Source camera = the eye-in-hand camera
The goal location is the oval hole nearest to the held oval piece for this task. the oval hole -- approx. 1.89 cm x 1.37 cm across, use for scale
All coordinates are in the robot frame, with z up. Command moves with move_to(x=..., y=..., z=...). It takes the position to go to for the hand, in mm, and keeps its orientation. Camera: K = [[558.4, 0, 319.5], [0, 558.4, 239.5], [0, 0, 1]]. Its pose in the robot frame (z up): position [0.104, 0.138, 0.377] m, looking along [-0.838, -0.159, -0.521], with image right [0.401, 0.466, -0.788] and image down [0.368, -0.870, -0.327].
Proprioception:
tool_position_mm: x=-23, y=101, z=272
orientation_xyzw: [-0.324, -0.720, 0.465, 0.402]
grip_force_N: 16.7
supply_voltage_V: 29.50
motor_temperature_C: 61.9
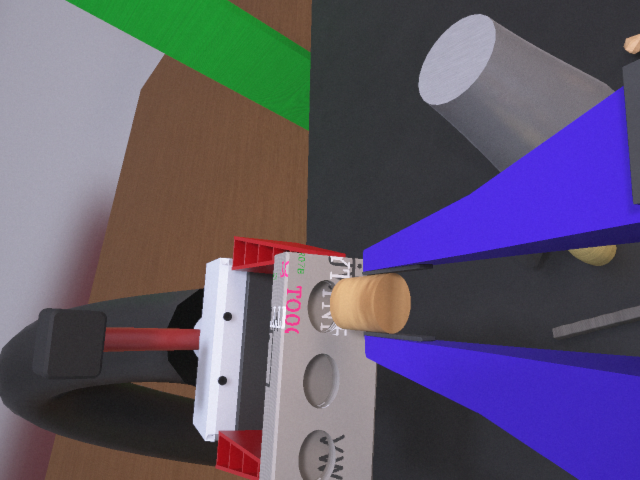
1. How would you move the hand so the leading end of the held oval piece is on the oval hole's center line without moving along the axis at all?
move_to(x=-23, y=100, z=272)

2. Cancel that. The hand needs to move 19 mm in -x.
move_to(x=-42, y=101, z=272)
